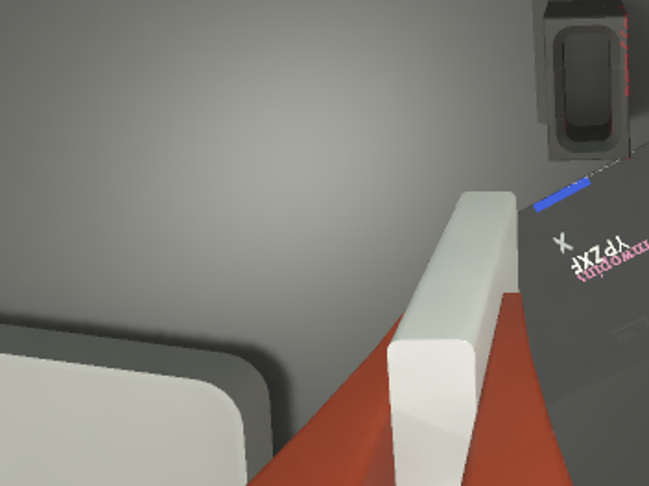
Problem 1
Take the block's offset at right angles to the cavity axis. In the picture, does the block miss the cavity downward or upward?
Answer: It misses downward in the picture.

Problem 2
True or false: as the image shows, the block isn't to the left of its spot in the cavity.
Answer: False

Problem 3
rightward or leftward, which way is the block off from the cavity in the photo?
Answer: leftward

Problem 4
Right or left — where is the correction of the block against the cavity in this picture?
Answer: Right
